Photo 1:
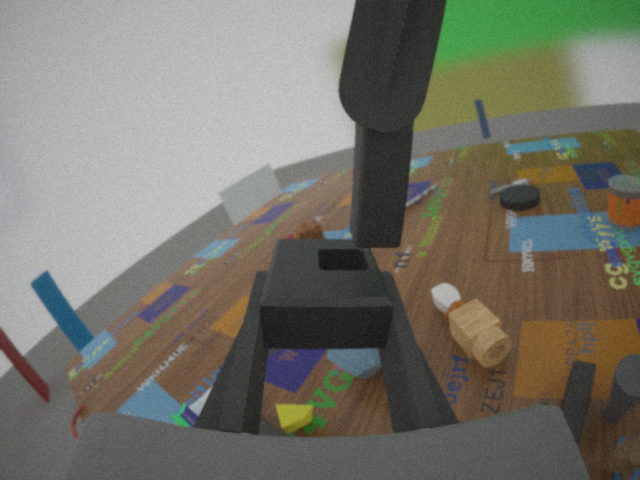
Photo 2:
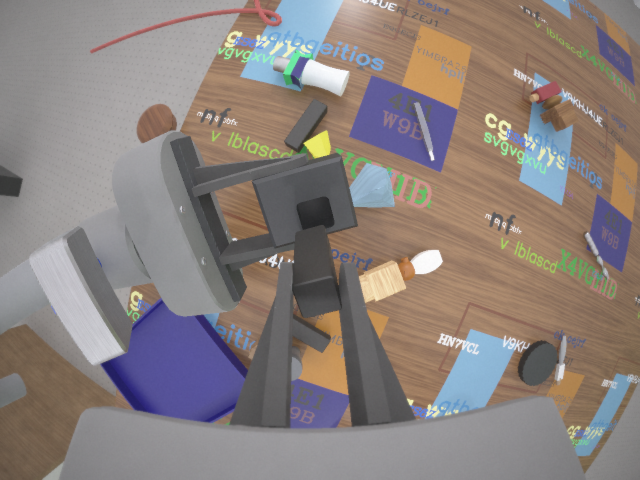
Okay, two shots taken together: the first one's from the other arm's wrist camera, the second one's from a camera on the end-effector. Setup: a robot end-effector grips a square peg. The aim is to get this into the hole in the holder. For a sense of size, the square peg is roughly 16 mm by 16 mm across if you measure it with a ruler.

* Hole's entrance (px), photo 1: x=342, y=259
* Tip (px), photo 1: x=373, y=238
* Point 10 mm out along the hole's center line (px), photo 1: x=343, y=234
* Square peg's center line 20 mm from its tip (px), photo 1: x=379, y=183
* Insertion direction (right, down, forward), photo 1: [-0.01, 0.92, 0.39]
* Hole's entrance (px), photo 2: x=315, y=215
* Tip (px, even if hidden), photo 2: x=313, y=241
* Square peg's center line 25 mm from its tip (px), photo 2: x=315, y=263
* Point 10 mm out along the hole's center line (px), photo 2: x=316, y=221
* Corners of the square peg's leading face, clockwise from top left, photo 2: x=295, y=232, x=323, y=225, x=330, y=250, x=303, y=257
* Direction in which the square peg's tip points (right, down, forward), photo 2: [-0.03, -0.40, 0.92]
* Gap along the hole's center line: 1.0 cm
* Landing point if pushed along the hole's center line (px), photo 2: x=312, y=234
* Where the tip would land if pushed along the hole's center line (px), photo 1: x=371, y=264
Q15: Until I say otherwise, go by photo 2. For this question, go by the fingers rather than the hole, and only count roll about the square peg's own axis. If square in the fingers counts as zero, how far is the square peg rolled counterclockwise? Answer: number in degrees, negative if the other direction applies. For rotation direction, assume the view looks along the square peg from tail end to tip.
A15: 16.6
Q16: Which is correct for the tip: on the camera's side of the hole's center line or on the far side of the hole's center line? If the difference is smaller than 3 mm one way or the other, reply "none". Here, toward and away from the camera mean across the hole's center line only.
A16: Far side
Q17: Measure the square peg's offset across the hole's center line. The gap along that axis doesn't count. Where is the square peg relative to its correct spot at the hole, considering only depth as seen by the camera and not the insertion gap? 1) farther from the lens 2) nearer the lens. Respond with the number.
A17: 1
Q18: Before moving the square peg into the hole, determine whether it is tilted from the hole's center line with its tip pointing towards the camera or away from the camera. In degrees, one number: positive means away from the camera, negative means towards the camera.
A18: -0.3
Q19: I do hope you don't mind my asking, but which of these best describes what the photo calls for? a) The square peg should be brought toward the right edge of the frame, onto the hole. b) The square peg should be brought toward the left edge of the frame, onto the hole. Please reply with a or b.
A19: a
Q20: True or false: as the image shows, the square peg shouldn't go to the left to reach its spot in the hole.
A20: True
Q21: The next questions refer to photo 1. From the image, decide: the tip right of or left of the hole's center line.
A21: Right
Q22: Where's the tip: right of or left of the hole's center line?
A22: Right
